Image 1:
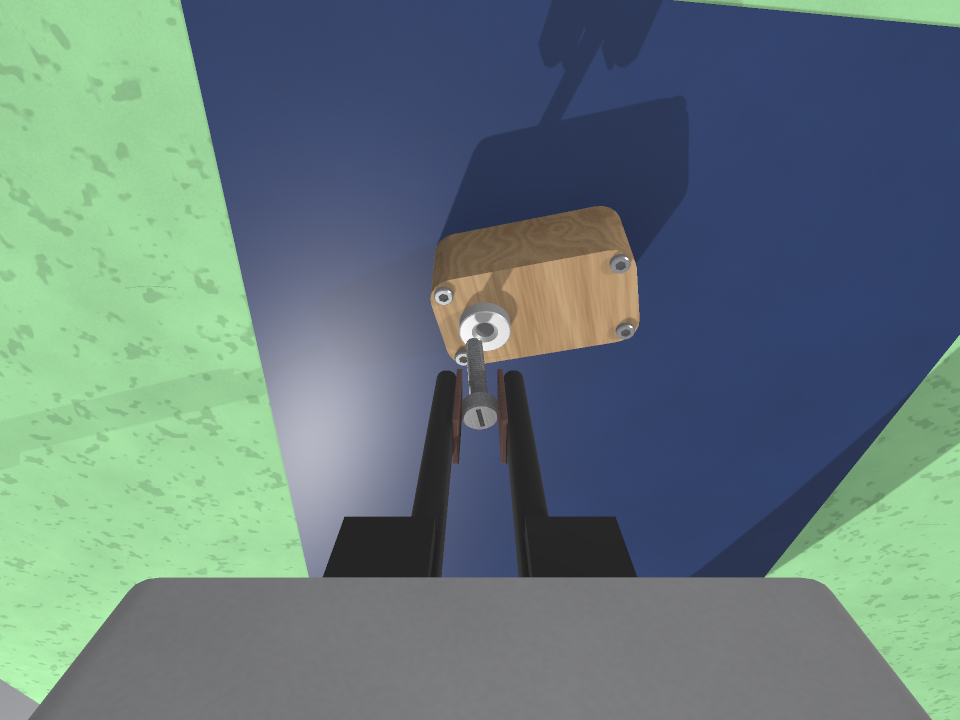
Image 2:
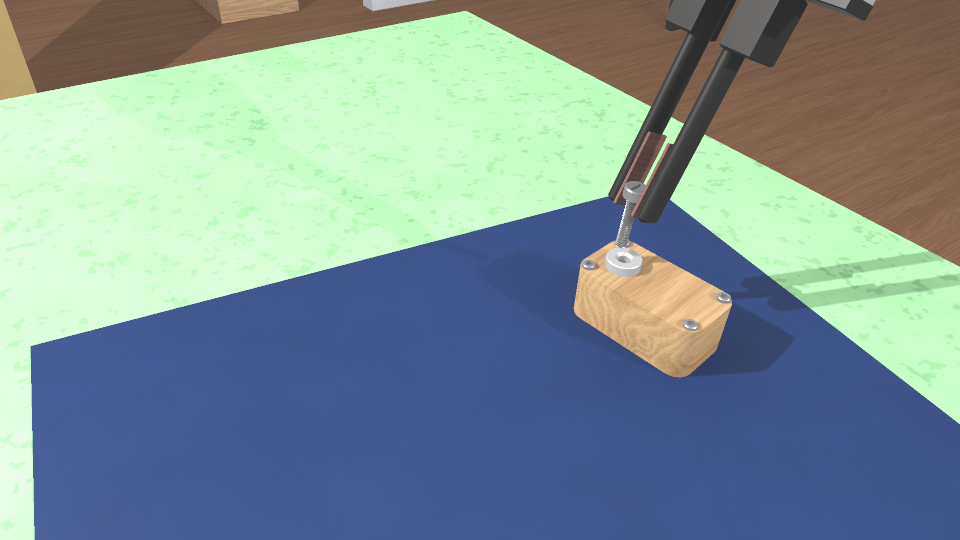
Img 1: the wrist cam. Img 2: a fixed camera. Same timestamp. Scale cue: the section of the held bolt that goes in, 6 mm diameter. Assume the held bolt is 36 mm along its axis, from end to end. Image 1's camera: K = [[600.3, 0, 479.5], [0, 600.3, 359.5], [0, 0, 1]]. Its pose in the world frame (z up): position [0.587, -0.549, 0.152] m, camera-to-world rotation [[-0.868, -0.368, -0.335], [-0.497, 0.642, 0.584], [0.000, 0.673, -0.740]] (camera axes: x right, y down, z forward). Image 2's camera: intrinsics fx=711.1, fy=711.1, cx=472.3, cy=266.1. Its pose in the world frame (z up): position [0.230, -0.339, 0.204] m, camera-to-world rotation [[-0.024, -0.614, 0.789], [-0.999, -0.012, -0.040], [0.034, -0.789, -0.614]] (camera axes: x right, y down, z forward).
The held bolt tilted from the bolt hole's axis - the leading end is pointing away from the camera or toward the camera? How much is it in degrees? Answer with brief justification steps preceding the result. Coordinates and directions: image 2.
Leading end at [620, 244]
30 mm back along its center line: [634, 196]
If it were straight, that would be at [630, 194]
The difference has a component of 0.9 px toward the camera
At about 1.07 px/mm, that's 0.9 / 1.07 = 0.8 mm
Its tail end leans asin(0.8 / 30) = 2° that way, so its leading end points away from the camera
=> away, 2 degrees
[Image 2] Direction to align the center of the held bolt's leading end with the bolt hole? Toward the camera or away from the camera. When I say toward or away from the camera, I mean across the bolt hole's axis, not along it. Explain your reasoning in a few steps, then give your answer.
Image 2: leading end at [620, 244], bolt hole at [624, 257]
Image 1: leading end at [474, 343], bolt hole at [484, 332]
Let g be the gap along the axis, d the offset away from image 2's camera, and s the offset to the right in image 2
s ≈ -3.1 mm
In image 2 it looks 5.9 mm out along the axis: 0.81 g + 0.58 d = 5.9
In image 1 it looks 4.0 mm out along the axis: 0.64 g - 0.57 d - 0.52 s = 4.0
Solving: g = 5.7 mm, d = 2.2 mm
=> toward
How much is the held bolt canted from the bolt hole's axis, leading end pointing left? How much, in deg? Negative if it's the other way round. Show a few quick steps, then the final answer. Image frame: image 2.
Leading end at [620, 244]
30 mm back along its center line: [634, 196]
If it were straight, that would be at [630, 194]
The difference has a component of 3.8 px right
At about 2.11 px/mm, that's 3.8 / 2.11 = 1.8 mm
Its tail end leans asin(1.8 / 30) = 3° that way, so its leading end points left
=> +3
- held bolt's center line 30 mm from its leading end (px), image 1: [479, 404]
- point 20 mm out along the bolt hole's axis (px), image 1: [485, 370]
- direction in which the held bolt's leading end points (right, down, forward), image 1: [-0.06, -0.66, 0.75]
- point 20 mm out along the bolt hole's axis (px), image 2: [631, 225]
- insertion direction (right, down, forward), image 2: [-0.03, 0.79, 0.61]
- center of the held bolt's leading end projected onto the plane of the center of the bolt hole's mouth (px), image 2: [618, 253]
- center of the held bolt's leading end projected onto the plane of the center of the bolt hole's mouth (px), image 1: [474, 333]
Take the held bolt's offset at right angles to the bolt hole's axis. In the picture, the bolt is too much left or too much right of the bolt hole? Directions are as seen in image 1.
Too much left
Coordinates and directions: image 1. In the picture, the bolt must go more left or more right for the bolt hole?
More right
